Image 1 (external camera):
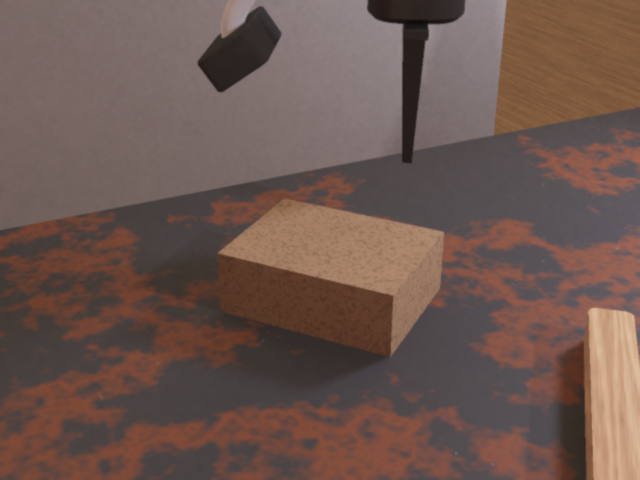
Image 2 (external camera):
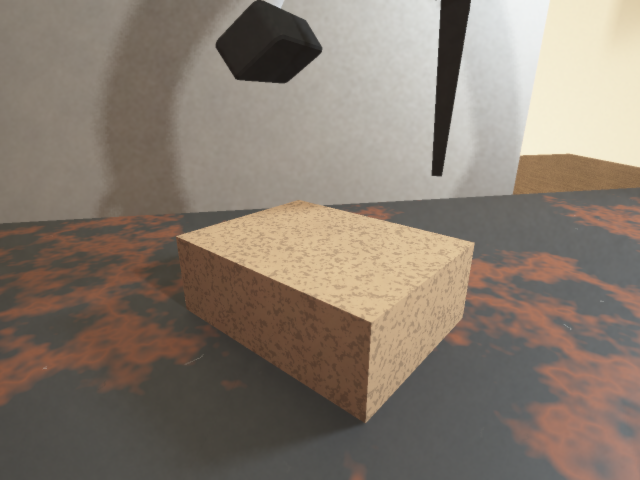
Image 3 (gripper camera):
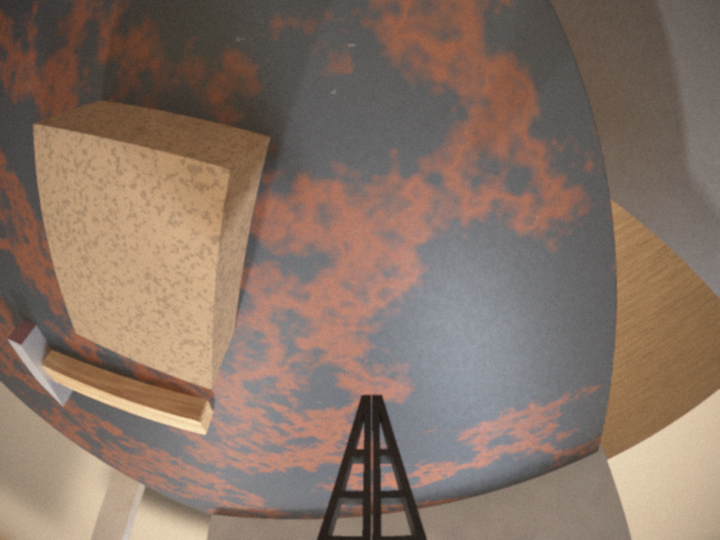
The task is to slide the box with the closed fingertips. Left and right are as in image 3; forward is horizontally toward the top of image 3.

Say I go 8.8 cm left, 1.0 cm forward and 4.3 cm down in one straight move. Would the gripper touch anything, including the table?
Yes.
